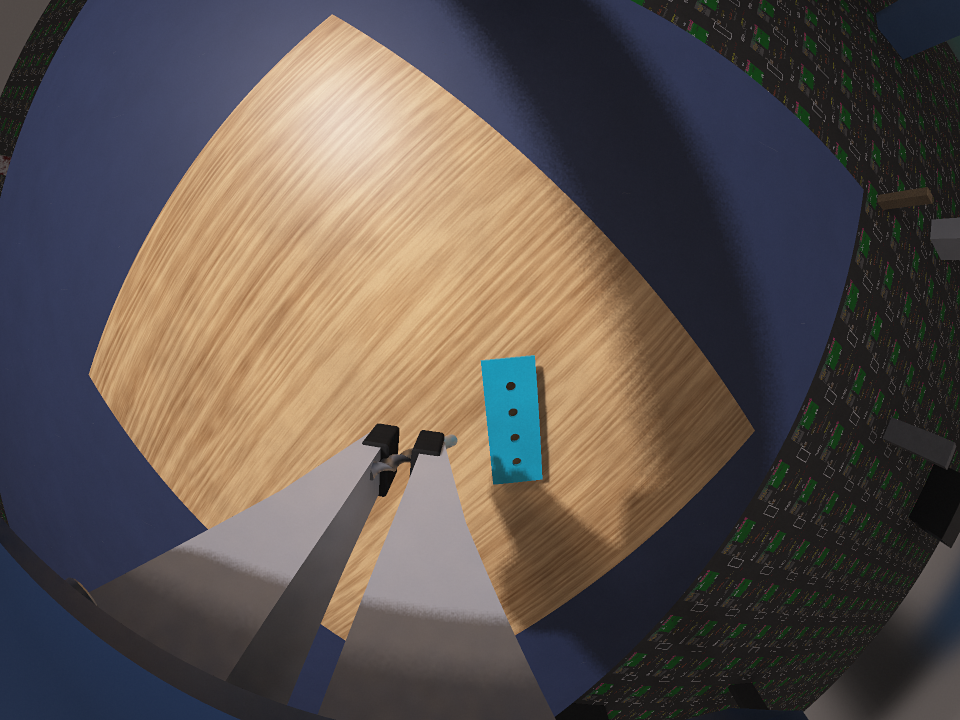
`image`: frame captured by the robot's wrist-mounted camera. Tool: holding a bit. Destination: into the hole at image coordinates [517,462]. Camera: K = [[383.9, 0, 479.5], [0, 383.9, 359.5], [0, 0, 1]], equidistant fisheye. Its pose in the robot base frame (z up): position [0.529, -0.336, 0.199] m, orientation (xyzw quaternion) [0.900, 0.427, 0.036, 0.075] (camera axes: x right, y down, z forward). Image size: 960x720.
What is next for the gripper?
Swing the bit's back end 15.3 degrees right and 14.0 degrees to the far side, pivoting on its leading end. Shift the bit 28 mm right and 31 mm to the far side. Then push it straight in.

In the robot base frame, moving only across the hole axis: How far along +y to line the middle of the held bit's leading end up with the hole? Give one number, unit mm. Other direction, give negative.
5

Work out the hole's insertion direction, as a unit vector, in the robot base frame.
[0.00, 0.00, -1.00]

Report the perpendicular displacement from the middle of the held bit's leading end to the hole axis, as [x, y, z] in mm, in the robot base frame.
[41.9, 4.8, 0.0]

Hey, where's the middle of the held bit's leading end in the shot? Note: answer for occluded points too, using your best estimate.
[452, 440]

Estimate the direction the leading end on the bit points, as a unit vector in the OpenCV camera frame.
[0.28, 0.06, 0.96]

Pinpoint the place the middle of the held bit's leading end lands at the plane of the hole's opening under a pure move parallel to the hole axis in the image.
[458, 408]

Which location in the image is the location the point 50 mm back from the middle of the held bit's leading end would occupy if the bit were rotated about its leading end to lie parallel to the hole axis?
[439, 506]
